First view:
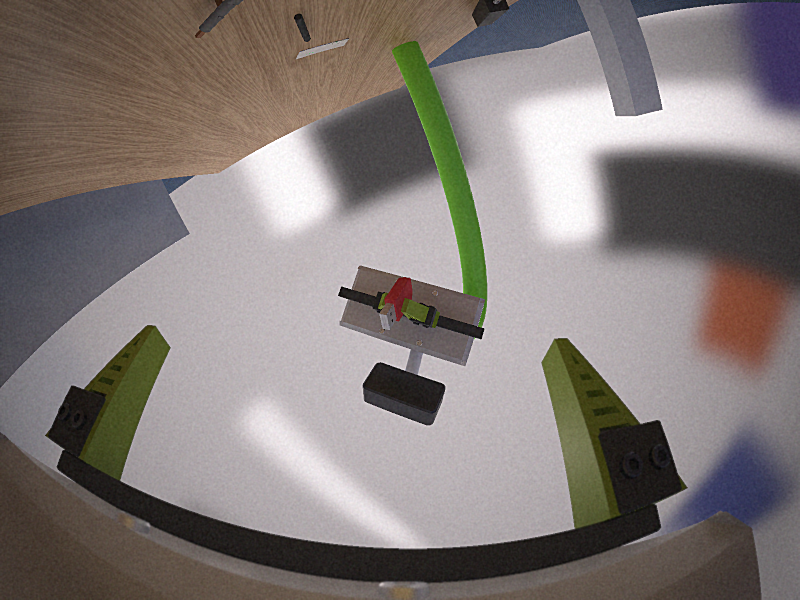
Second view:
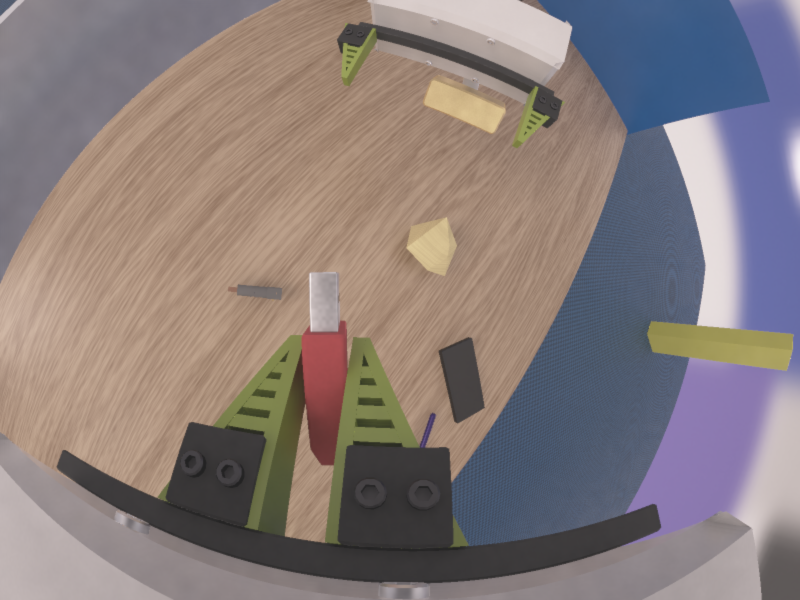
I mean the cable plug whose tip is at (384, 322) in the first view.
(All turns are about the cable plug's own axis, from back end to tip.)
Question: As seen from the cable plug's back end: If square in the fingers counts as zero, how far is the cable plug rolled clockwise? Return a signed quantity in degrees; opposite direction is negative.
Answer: 10
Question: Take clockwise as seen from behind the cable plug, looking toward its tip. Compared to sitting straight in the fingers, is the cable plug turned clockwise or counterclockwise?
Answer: clockwise
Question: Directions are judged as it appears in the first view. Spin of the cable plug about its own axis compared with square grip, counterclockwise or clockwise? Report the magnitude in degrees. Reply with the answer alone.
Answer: 10° counterclockwise
